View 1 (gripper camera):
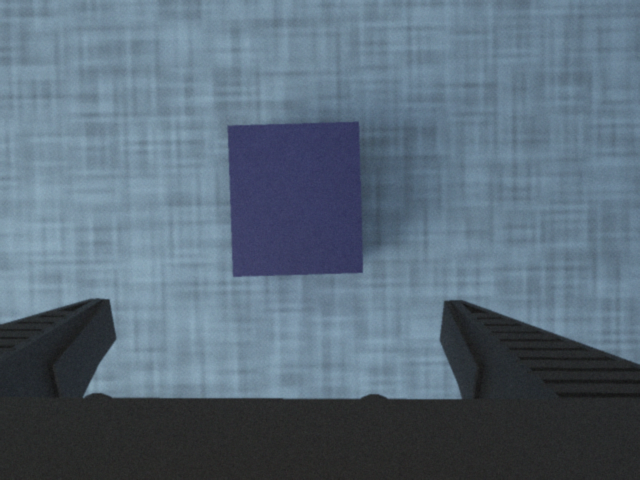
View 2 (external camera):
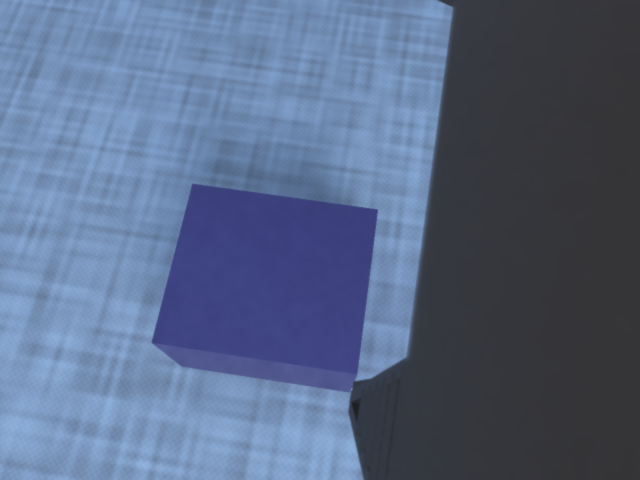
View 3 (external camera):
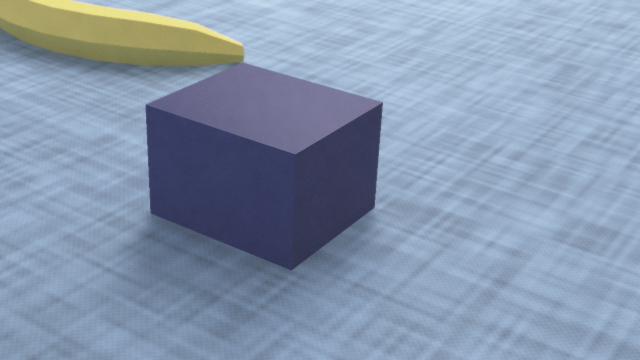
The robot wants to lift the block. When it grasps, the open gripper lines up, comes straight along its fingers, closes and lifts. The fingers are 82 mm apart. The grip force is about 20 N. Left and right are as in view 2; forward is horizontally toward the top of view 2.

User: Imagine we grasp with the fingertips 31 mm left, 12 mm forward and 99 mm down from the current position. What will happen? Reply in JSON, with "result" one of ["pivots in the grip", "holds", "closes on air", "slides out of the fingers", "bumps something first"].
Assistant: {"result": "holds"}
